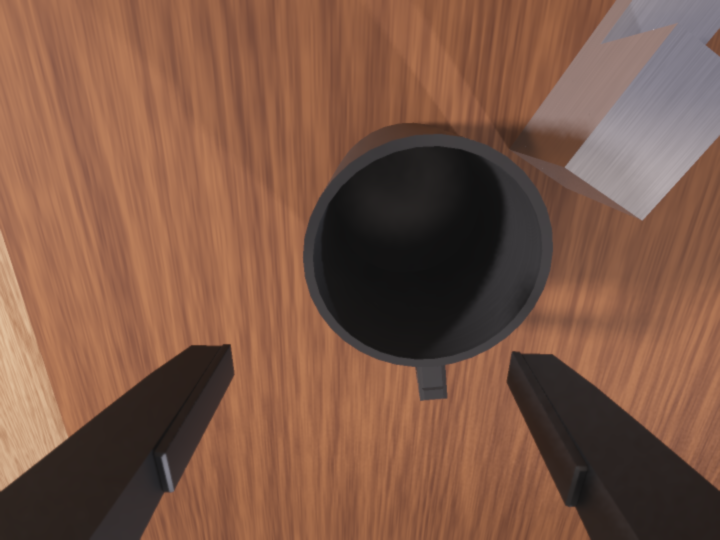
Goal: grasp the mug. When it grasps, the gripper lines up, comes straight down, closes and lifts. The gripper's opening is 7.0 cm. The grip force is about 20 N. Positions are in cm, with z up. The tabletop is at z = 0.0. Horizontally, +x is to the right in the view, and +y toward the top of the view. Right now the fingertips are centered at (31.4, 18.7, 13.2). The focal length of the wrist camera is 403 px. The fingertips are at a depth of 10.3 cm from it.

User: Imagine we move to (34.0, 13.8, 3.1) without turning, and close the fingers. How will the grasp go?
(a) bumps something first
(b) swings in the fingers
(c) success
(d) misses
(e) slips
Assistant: c
